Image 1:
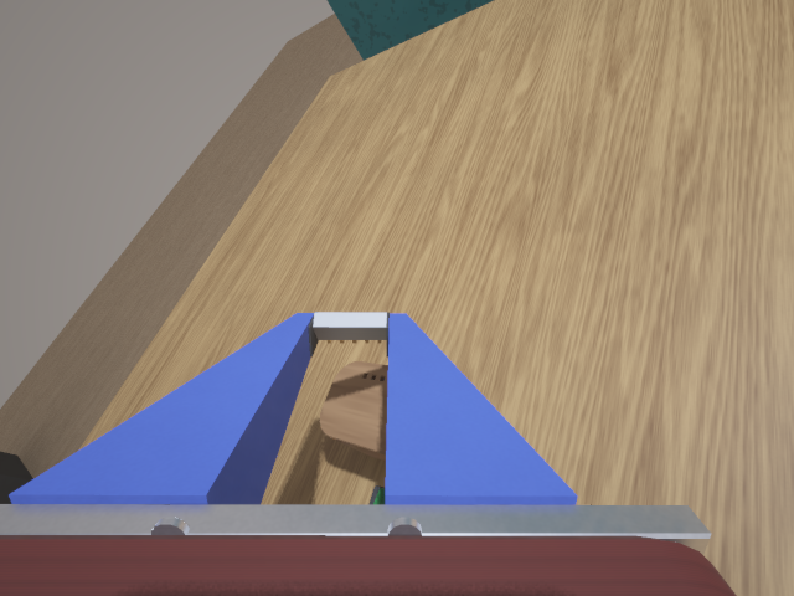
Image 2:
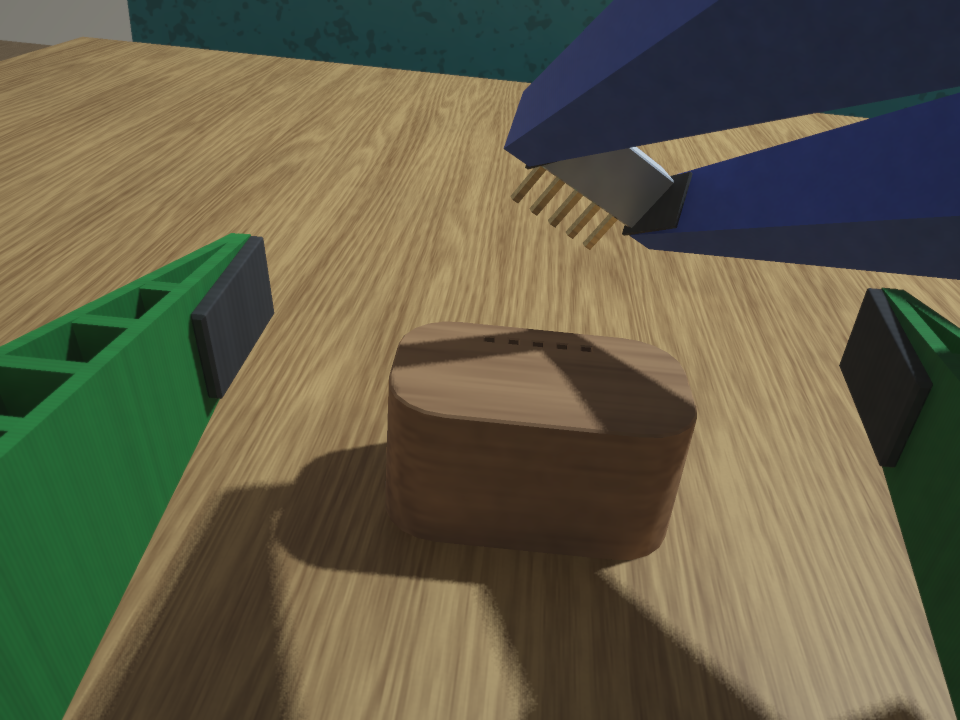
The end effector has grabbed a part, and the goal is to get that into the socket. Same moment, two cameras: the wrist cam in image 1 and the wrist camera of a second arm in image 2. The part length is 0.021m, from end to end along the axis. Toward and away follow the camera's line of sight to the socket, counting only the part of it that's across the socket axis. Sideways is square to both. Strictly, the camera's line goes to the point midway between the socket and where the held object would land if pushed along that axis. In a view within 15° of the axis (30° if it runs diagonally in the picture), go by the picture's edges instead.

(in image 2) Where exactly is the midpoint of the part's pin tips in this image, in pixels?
(551, 224)

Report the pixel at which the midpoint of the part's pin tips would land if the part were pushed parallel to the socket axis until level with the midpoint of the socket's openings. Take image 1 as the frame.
(386, 366)

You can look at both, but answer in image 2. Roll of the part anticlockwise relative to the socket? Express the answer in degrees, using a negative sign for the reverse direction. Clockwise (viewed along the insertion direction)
20

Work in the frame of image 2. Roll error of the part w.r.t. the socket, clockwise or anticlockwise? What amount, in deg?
20° anticlockwise

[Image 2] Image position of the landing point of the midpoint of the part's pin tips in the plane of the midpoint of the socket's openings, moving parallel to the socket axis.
(537, 330)

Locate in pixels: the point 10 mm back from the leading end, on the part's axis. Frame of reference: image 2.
(585, 185)

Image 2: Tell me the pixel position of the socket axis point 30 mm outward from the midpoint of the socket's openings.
(557, 206)

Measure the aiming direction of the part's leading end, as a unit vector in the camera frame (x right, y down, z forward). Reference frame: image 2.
[-0.62, 0.68, 0.40]

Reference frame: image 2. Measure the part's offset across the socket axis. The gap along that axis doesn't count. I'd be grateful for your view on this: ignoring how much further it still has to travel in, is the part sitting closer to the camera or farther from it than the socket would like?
farther

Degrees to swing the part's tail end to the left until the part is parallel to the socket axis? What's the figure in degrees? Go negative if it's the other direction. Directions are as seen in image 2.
33

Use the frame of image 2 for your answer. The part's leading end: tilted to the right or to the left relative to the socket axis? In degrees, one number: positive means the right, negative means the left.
-33

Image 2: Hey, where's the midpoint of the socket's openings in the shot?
(538, 343)

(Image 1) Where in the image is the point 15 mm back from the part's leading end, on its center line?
(351, 326)

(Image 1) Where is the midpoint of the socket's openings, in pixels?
(382, 378)

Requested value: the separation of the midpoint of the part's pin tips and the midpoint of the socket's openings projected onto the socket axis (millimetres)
24.2

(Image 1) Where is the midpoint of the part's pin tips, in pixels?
(354, 341)

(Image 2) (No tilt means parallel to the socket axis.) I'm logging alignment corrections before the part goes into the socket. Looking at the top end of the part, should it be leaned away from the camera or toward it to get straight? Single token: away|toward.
toward

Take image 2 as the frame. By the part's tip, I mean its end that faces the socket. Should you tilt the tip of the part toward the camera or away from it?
away
